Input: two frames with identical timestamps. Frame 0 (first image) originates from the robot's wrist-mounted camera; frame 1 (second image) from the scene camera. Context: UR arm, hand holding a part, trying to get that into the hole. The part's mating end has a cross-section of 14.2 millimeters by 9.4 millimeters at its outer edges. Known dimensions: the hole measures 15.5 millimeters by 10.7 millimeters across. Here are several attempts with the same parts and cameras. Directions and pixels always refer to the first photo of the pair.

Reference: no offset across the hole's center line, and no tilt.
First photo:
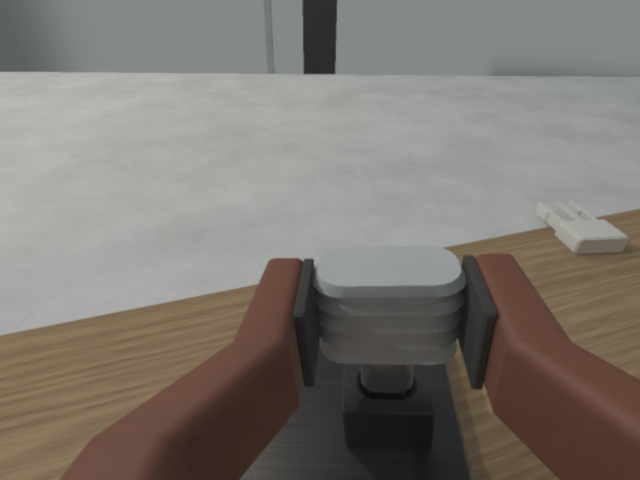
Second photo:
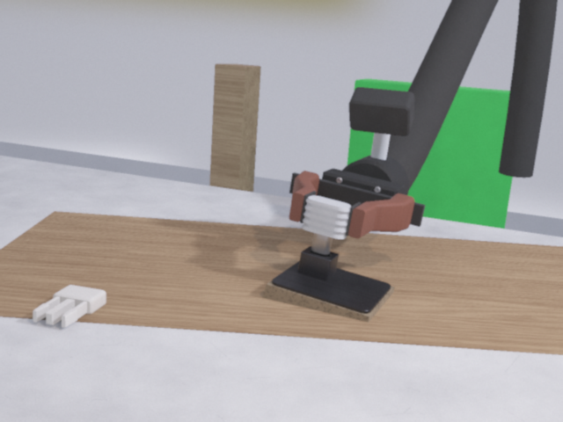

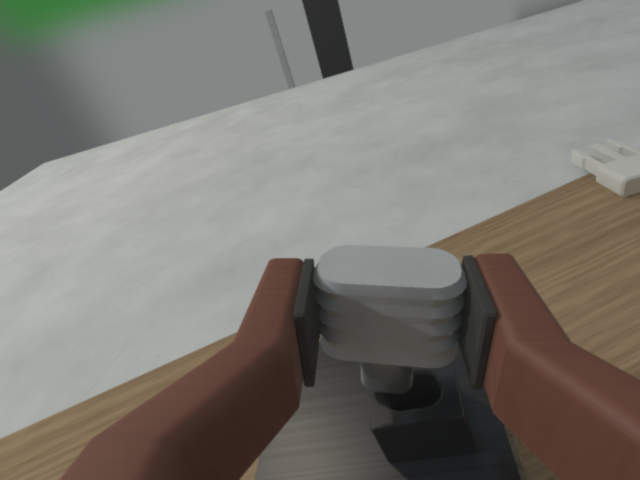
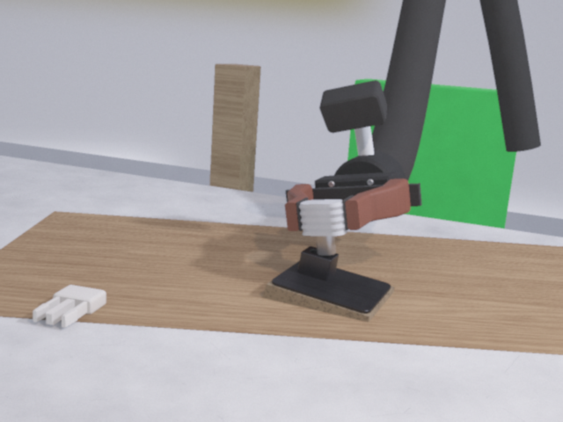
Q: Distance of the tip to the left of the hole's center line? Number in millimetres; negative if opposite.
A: 5
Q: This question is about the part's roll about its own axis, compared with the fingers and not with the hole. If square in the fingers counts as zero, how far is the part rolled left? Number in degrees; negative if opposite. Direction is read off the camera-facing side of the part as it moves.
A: 6
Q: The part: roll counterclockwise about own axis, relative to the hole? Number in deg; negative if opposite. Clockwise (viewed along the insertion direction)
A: -6
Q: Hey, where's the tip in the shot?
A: (386, 379)
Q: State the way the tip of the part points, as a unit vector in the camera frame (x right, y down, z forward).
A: [0.08, 0.85, 0.53]

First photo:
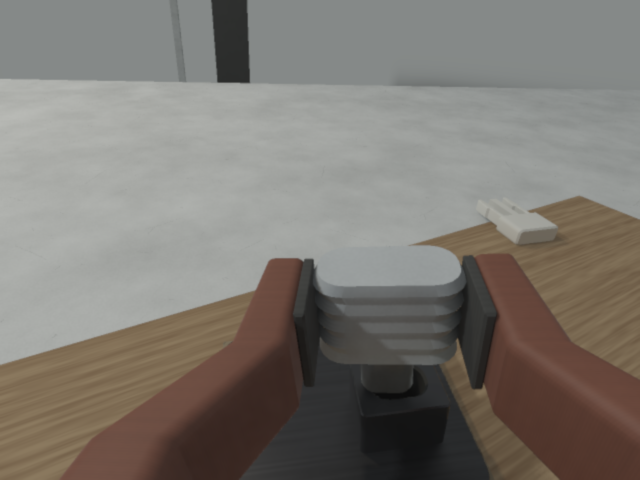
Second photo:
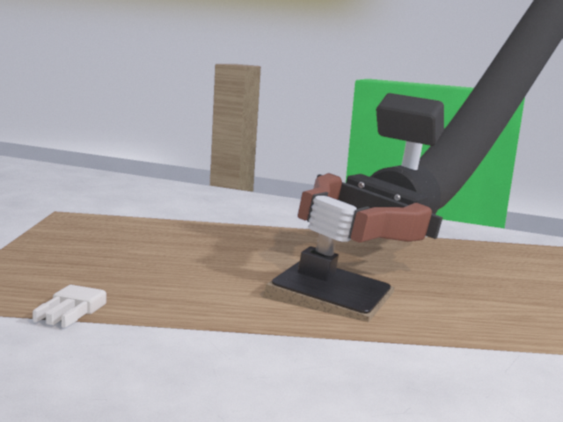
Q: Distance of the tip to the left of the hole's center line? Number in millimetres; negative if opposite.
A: 3
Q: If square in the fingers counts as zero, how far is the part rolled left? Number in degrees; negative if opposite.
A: 0
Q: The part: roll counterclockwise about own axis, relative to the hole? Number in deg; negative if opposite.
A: -11
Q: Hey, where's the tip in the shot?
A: (386, 379)
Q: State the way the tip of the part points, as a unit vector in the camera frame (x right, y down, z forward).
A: [0.08, 0.85, 0.53]

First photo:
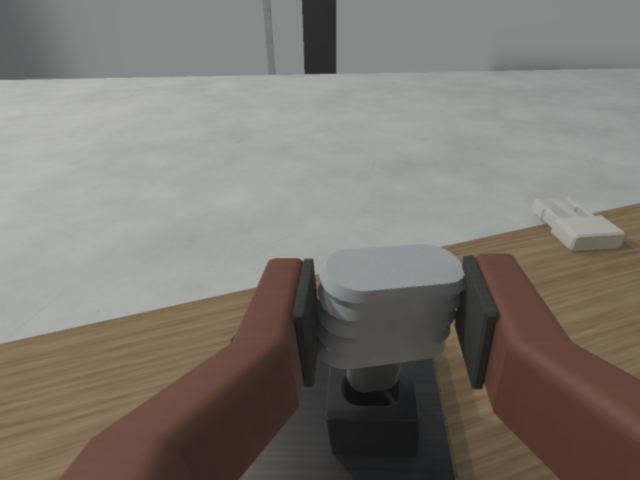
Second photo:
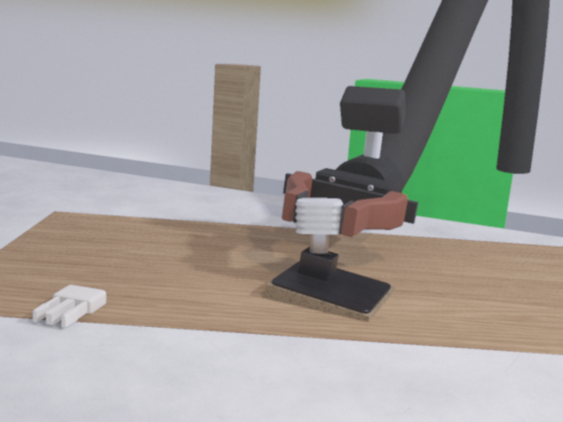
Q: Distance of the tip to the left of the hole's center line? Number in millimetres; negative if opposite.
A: 0
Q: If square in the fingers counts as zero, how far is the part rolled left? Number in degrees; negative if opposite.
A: -17
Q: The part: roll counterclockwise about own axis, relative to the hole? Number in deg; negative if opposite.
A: 17
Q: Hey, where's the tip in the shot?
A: (371, 377)
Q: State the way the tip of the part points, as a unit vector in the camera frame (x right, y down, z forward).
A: [-0.07, 0.83, 0.55]

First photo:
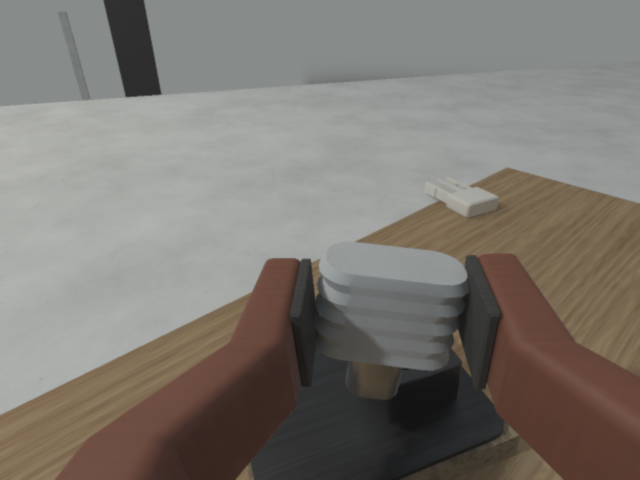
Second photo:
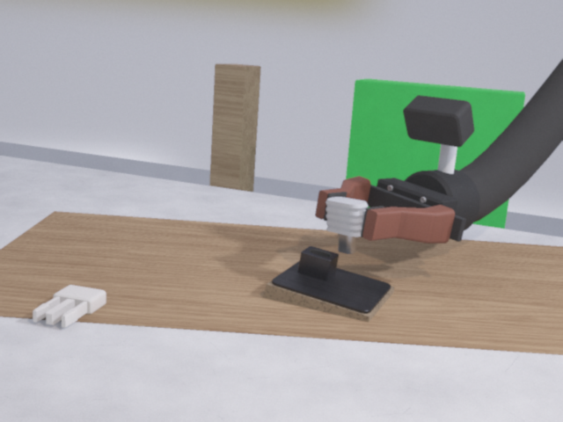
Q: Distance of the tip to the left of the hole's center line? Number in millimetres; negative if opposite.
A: 11
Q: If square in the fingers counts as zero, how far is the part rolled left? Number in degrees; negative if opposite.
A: 0
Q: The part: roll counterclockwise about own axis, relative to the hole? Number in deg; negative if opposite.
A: -23
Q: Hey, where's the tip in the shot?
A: (370, 385)
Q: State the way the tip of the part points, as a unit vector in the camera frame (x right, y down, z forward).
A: [-0.09, 0.89, 0.46]
